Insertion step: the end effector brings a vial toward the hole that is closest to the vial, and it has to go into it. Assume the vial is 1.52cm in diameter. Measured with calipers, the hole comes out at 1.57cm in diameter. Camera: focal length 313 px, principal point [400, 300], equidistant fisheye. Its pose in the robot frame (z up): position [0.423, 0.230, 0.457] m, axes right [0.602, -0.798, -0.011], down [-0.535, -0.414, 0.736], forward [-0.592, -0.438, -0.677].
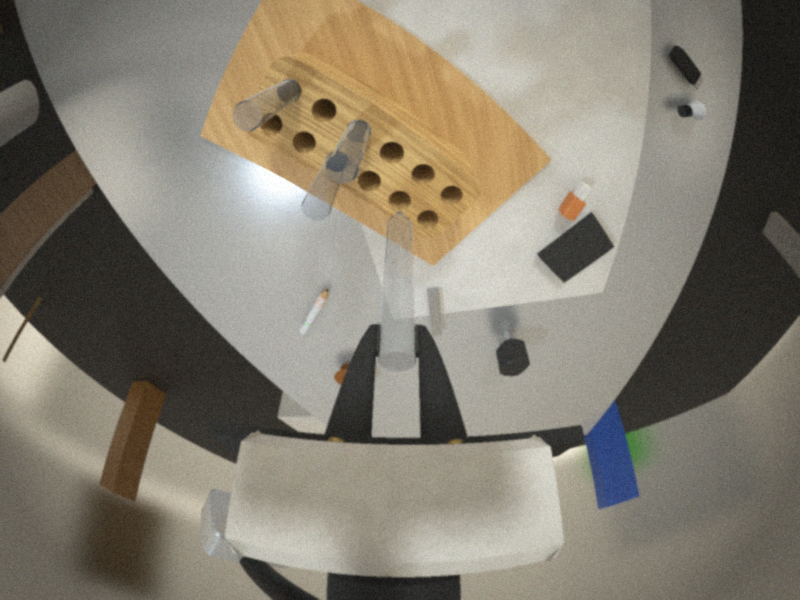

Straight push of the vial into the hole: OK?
Yes. It's lined up and straight, so guide it straight in.
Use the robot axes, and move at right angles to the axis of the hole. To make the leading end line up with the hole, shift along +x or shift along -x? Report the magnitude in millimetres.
0.1 mm -x
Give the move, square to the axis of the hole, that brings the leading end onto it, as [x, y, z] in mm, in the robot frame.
[-0.1, 0.1, 0.0]
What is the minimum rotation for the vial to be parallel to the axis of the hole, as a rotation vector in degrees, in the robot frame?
[0, 0, 0]
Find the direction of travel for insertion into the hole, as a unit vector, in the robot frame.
[0.00, 0.00, -1.00]
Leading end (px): [399, 213]
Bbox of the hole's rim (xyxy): [388, 190, 411, 210]
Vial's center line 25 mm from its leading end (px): [399, 235]
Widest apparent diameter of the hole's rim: 23 px
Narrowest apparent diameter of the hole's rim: 19 px
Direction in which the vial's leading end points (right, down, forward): [0.01, -0.74, 0.68]
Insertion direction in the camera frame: [0.01, -0.74, 0.68]
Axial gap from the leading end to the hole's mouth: 17.4 mm
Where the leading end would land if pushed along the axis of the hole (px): [400, 200]
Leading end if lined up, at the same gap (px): [399, 213]
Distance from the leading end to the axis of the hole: 0.1 mm
